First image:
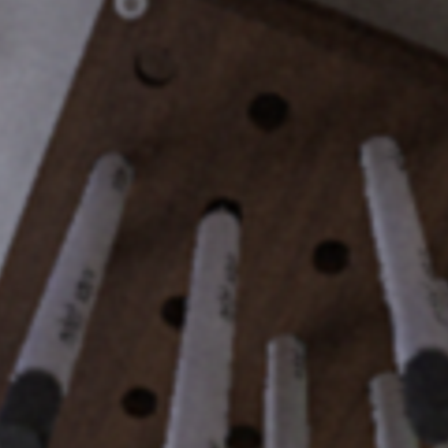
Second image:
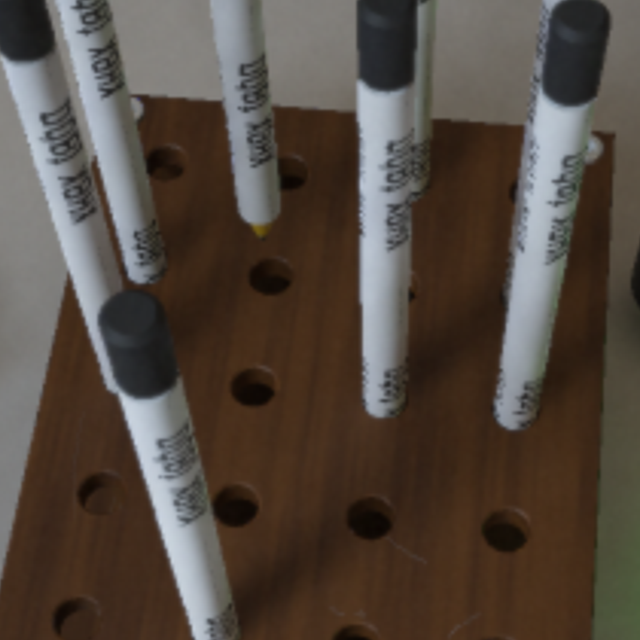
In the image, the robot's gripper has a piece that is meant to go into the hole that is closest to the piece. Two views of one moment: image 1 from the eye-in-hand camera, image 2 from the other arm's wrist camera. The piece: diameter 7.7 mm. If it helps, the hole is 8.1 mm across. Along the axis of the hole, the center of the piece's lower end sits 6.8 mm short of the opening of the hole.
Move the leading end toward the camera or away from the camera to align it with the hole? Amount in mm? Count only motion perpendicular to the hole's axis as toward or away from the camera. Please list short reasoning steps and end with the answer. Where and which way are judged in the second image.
The second image: leading end at (263, 239), hole at (271, 275)
The first image: leading end at (222, 211), hole at (223, 216)
Let g be the gap along the axis, d the offset away from the second image's camera, and s the offset to the right in the second image
s ≈ -0.7 mm
In the second image it looks 6.8 mm out along the axis: 0.54 g + 0.84 d = 6.8
In the first image it looks -0.9 mm out along the axis: 0.37 g - 0.93 d + 0.06 s = -0.9
Solving: g = 6.9 mm, d = 3.7 mm
Final answer: Toward, 3.7 mm

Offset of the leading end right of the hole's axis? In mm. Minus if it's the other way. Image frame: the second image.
-0.7
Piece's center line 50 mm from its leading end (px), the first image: (209, 322)
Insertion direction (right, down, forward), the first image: [0.06, -0.31, 0.95]
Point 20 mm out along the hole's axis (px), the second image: (264, 214)
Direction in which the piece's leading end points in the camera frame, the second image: [0.00, 0.43, 0.90]
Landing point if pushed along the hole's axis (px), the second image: (265, 259)
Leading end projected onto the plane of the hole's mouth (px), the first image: (223, 199)
